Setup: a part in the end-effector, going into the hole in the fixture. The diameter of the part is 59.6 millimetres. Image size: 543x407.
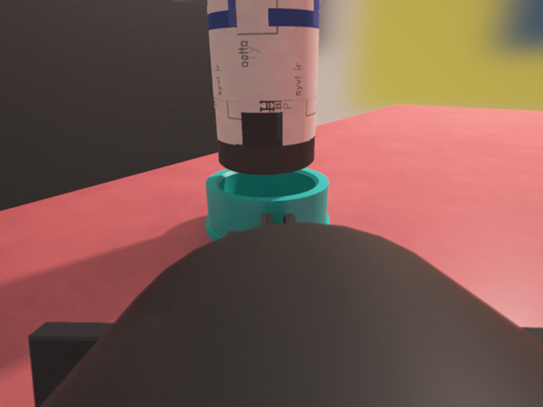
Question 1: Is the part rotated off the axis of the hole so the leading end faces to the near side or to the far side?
far side
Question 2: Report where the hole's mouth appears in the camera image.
x=267, y=179
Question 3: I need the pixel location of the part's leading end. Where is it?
x=266, y=161
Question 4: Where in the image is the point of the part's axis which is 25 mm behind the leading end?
x=265, y=120
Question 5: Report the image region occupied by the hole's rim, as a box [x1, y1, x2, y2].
[218, 167, 315, 196]
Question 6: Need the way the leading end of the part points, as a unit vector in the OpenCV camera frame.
[0.01, 0.92, 0.39]
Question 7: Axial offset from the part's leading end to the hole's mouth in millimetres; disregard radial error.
12.7 mm
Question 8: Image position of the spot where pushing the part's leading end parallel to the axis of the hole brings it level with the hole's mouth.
x=266, y=180
